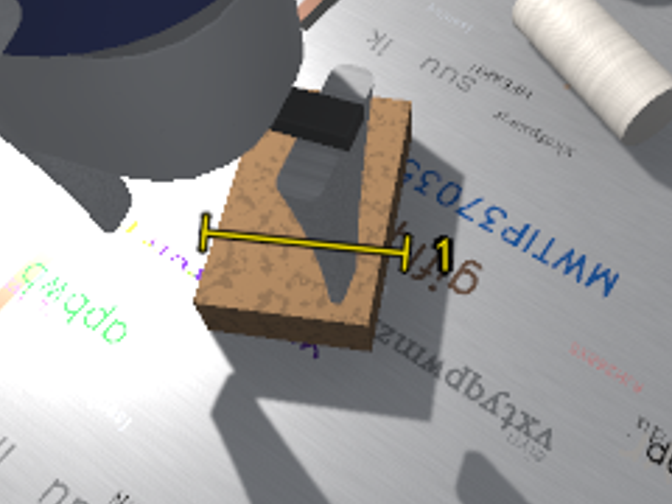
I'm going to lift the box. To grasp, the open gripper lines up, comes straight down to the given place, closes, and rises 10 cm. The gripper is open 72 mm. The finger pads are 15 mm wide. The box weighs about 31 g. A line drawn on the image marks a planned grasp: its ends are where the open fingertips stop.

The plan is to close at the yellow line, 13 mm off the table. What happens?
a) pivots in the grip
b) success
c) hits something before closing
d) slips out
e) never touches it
b
